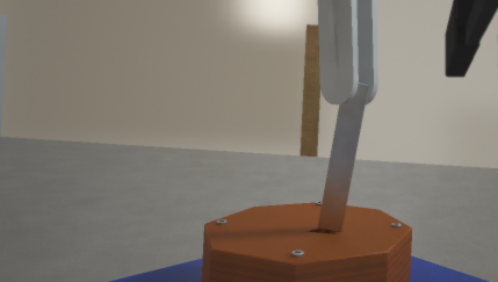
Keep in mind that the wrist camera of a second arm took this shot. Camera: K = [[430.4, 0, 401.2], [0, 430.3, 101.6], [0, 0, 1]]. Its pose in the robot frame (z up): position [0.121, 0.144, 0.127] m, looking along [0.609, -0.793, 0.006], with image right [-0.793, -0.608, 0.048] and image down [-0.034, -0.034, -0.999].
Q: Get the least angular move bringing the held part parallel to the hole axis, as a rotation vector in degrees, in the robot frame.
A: [2, 12, 0]
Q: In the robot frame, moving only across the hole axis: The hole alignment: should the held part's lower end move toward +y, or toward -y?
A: +y
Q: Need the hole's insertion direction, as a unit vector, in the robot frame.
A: [0.00, 0.00, -1.00]
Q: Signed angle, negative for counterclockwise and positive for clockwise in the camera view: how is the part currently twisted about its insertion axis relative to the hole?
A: -10°
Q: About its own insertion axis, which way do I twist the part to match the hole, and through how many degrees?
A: Clockwise, through 10 degrees.
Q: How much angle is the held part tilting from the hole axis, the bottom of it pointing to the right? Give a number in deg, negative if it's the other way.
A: -7
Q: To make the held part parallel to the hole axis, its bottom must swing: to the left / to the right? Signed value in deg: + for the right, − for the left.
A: 7
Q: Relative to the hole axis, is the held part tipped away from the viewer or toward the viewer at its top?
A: Toward
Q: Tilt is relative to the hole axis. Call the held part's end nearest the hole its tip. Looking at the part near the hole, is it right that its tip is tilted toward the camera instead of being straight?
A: No
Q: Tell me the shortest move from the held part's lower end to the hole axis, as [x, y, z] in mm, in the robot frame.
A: [2.4, 1.9, 0.0]
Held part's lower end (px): (330, 227)
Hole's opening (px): (323, 230)
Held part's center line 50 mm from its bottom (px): (349, 122)
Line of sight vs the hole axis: 74°
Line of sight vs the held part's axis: 64°
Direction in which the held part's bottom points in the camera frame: [-0.19, 0.97, 0.16]
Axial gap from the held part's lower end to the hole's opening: 1.3 mm
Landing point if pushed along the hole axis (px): (330, 230)
